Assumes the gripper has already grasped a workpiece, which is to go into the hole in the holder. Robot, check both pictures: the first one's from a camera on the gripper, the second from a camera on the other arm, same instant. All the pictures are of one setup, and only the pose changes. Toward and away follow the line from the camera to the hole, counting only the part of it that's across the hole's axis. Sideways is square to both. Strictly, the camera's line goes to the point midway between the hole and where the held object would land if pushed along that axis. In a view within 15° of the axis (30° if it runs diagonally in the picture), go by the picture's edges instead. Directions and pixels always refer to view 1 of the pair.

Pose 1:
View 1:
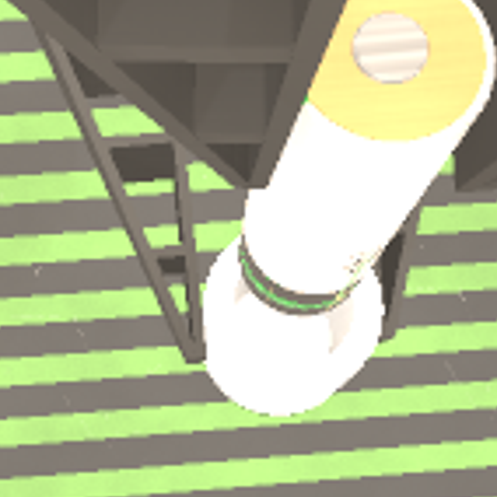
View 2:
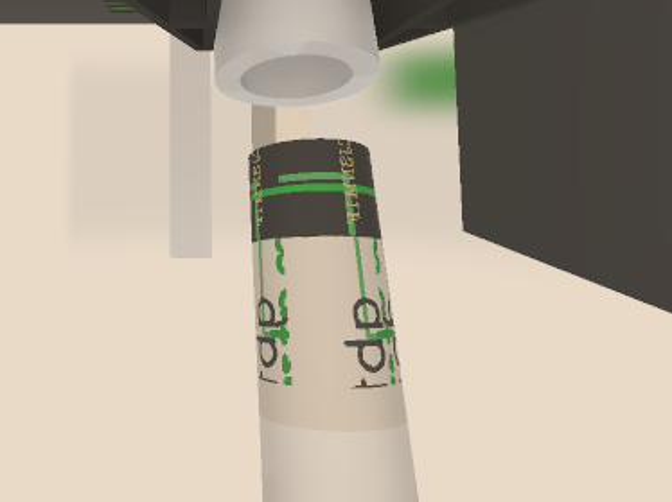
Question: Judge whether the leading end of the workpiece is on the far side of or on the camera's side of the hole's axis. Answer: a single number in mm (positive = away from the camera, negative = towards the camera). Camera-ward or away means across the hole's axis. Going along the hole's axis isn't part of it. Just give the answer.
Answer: 4
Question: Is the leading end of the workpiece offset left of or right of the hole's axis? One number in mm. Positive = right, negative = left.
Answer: -2
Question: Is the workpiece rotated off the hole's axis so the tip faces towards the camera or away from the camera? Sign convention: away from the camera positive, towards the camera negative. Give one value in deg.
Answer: 0
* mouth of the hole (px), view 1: (293, 305)
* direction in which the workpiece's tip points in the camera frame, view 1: [0.00, 0.28, 0.96]

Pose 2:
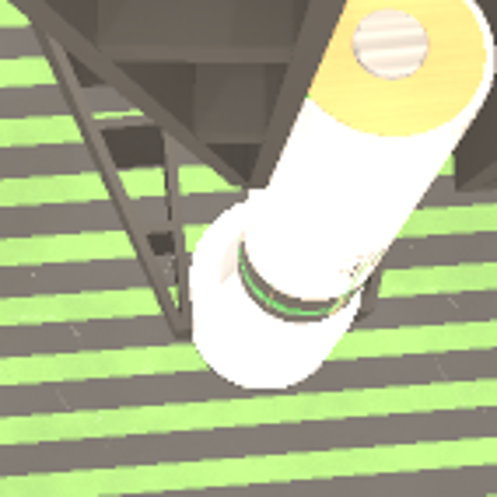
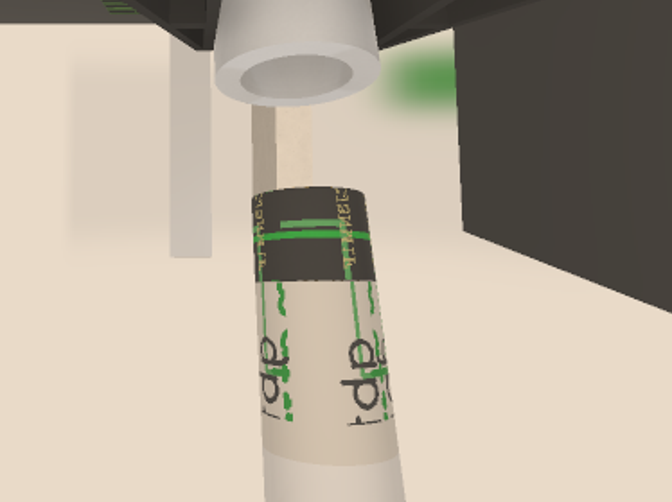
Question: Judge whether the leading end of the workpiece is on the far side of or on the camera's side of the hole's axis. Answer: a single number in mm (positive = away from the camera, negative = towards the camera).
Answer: -3
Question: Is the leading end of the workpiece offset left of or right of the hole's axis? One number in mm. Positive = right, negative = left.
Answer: 3
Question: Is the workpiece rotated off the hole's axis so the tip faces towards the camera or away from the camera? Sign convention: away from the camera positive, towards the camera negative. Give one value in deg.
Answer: 0
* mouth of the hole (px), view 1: (276, 277)
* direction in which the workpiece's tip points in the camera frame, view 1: [0.00, 0.31, 0.95]

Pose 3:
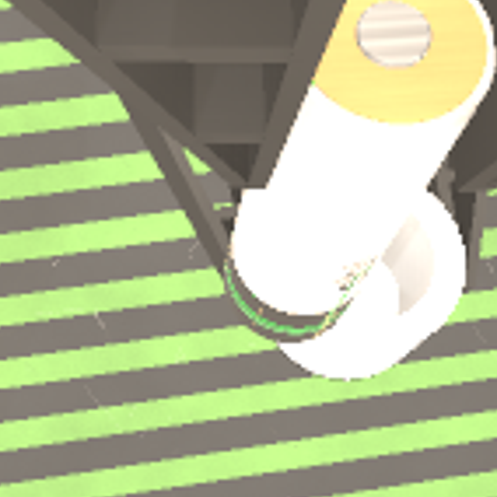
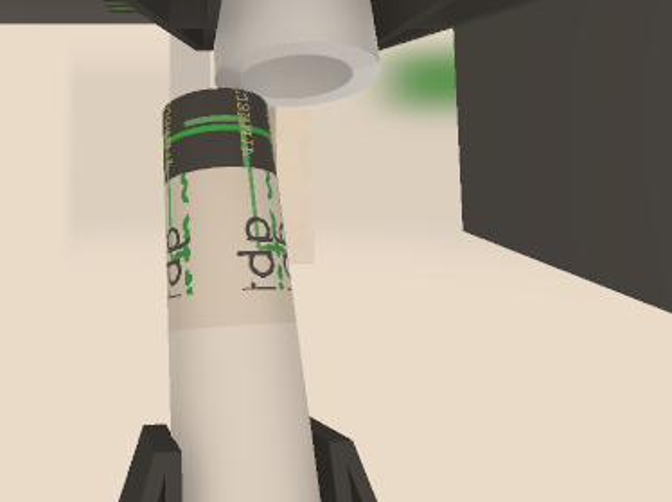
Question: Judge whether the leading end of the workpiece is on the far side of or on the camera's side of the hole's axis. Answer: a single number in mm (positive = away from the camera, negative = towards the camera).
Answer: -13
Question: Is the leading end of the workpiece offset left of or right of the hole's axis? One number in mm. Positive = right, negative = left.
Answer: -10
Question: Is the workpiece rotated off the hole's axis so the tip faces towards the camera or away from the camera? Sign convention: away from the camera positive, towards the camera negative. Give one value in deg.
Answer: -5
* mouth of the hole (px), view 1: (370, 257)
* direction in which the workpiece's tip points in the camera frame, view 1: [-0.04, 0.37, 0.93]

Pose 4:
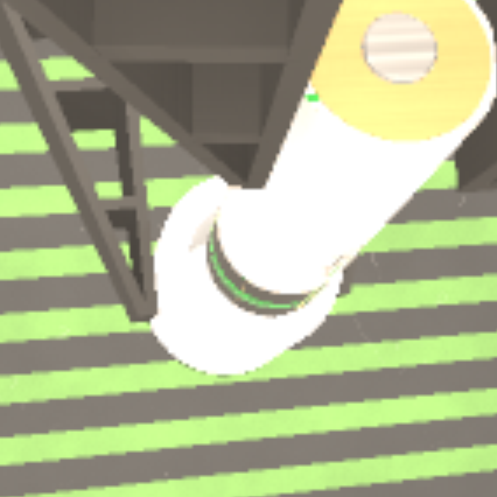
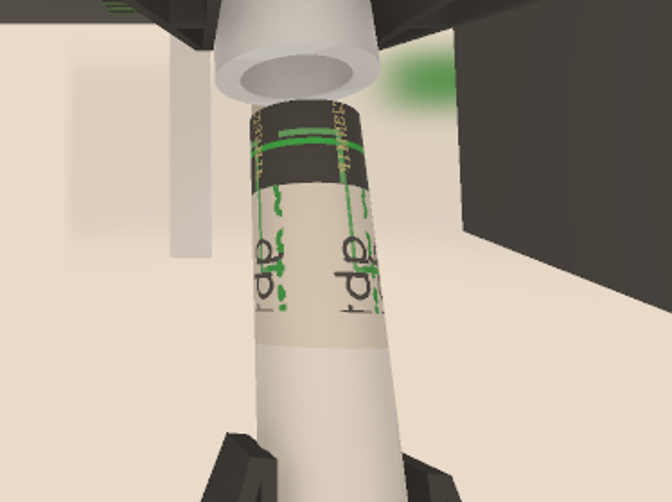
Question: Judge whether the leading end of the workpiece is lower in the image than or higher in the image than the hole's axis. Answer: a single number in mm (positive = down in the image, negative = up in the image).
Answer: 1
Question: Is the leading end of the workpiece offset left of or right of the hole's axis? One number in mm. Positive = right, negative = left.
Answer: 1
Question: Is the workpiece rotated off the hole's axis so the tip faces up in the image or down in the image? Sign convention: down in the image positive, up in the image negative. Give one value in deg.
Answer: 2
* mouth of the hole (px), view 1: (251, 259)
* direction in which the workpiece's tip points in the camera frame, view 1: [-0.09, 0.28, 0.96]

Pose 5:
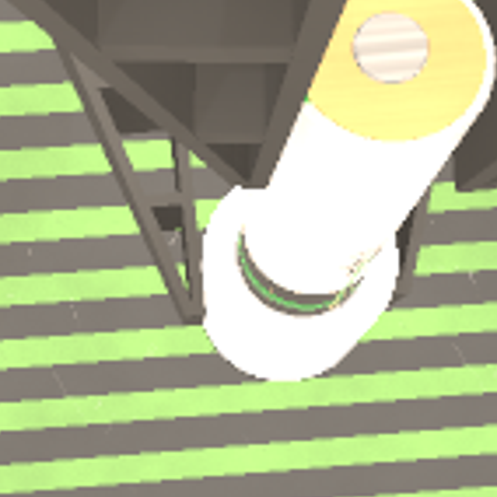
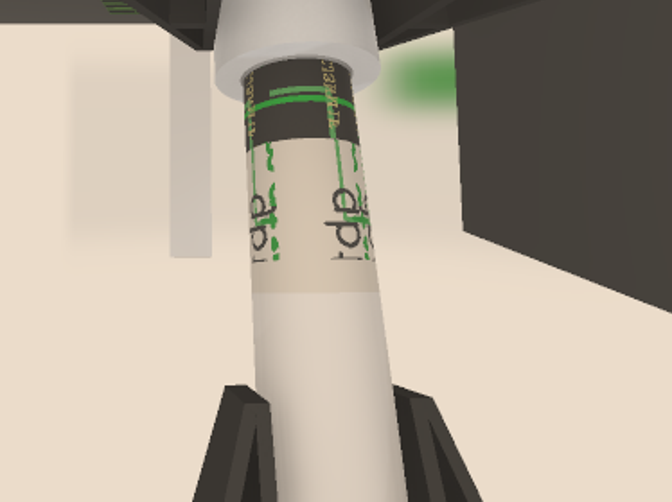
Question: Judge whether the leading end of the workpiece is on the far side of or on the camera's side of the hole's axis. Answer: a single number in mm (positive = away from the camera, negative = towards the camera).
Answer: 0
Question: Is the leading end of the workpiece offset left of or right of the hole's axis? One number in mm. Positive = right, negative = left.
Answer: 0
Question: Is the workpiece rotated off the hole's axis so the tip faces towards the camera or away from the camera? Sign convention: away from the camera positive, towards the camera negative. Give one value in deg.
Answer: 0
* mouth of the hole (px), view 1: (300, 256)
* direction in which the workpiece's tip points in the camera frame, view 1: [0.00, 0.28, 0.96]
